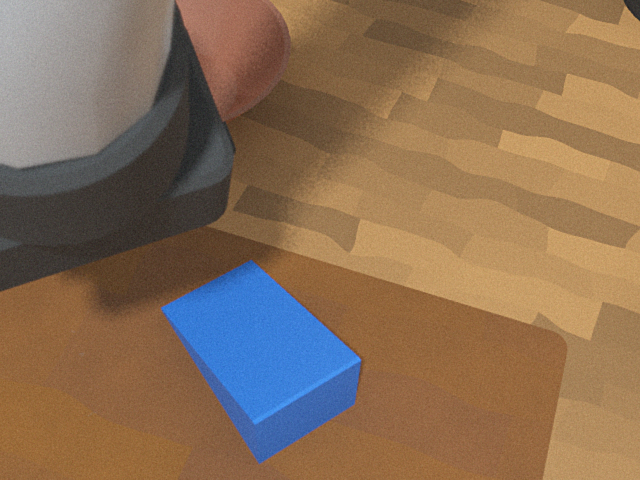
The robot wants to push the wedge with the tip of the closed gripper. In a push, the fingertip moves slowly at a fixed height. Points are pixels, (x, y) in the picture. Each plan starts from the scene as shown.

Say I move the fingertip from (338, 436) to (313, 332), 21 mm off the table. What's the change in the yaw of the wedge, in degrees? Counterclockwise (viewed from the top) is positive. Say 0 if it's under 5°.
29

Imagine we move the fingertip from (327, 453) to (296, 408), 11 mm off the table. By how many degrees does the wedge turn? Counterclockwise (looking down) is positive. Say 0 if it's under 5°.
0

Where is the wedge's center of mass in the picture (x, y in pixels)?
(269, 363)
